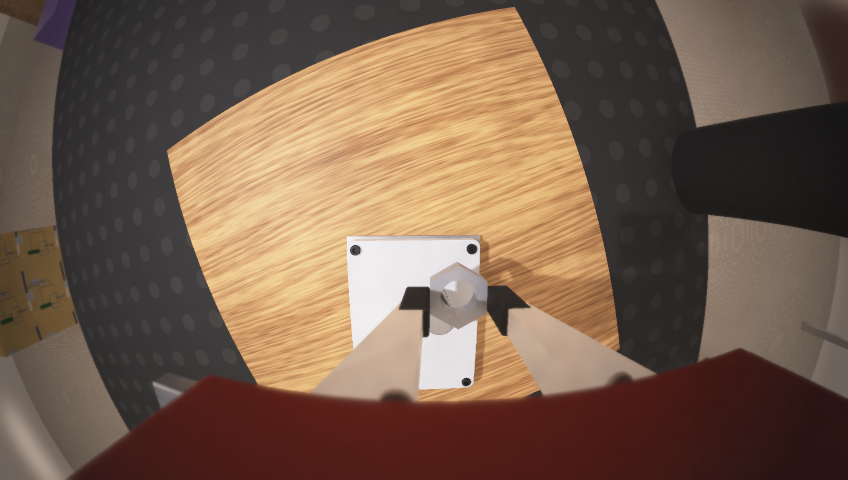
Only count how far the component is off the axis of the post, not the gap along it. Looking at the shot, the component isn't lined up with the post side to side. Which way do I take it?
Left

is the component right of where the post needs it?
yes

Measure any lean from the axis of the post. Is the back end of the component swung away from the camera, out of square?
No

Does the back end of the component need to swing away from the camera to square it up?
Yes

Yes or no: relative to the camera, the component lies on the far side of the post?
No
